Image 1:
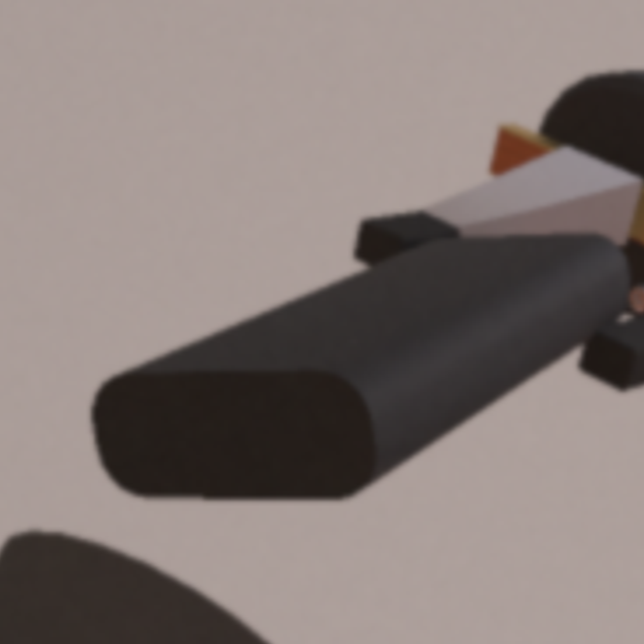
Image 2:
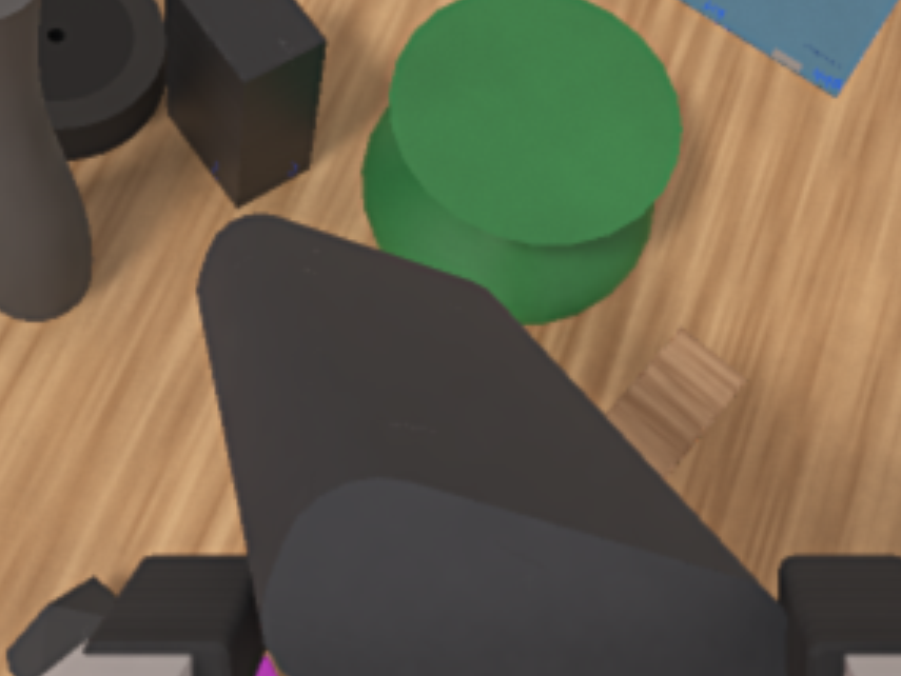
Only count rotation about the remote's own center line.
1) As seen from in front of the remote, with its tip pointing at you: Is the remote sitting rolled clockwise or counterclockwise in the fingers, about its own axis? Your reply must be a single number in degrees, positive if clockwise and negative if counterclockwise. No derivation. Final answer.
-22
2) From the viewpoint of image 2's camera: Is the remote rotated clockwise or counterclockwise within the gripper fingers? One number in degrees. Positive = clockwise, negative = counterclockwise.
22
